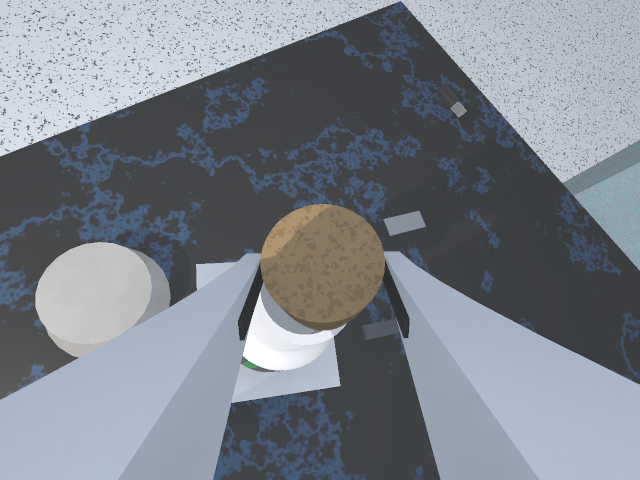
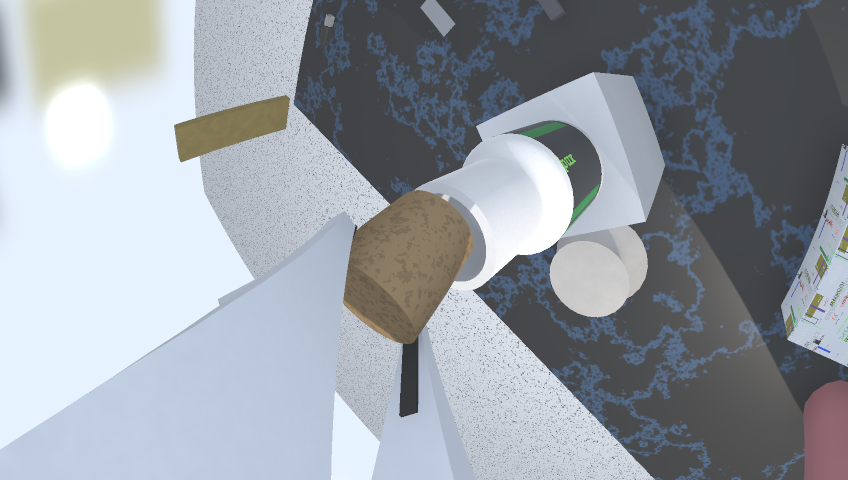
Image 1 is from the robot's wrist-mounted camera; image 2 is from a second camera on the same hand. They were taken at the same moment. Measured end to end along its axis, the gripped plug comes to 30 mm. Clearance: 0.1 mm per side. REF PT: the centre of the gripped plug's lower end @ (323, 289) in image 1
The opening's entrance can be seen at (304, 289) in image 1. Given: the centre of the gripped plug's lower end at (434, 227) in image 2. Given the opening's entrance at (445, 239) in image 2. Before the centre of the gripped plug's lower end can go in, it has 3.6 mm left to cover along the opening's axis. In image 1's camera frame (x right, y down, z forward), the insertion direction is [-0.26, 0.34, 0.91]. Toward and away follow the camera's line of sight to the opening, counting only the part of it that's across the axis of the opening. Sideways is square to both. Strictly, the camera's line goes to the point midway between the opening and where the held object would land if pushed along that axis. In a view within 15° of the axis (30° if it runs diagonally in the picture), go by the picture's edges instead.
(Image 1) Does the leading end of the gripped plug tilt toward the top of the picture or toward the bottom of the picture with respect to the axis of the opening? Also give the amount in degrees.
1° down

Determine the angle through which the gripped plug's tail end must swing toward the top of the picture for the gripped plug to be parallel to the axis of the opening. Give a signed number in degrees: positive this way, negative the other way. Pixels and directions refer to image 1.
-1

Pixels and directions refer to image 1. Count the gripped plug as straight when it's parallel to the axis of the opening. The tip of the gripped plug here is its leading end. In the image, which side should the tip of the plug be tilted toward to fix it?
Left

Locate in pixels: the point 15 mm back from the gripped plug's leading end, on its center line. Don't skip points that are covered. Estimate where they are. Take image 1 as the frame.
(322, 276)

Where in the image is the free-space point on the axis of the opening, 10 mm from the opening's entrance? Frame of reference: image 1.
(312, 281)

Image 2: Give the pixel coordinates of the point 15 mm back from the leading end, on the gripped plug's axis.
(402, 262)

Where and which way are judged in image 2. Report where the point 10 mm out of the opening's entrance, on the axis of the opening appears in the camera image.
(423, 253)

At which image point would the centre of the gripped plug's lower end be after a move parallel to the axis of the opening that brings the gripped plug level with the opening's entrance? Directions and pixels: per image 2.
(442, 223)

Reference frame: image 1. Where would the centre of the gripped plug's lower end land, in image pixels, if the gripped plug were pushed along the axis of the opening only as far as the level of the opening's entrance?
(320, 292)
